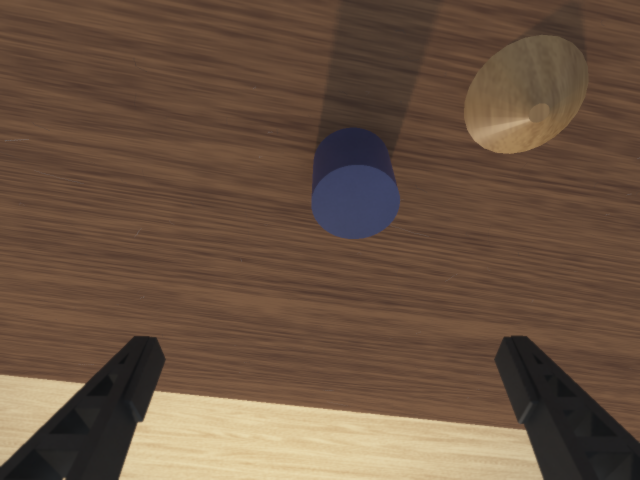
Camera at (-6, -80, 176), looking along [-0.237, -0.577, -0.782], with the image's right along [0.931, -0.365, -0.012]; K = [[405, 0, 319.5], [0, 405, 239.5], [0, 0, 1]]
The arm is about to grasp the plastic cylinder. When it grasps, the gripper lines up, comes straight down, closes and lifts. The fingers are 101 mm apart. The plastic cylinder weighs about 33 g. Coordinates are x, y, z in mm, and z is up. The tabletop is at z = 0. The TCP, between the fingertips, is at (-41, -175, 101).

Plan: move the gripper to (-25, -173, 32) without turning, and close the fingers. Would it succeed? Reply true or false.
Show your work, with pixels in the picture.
Open fingertips: (241, 200) and (482, 198)
Their height above the table: 32 mm
Way in: clear.
The fingers overlap it by 4 mm from their tips.
Width at the pads: 35 mm
Once gripped, the pads press on it head-on.
Weight: about 33 g
Center of mass: (353, 182), 0 mm horizontally from the middle of where it's gripped
The pads can hold that.
Answer: true
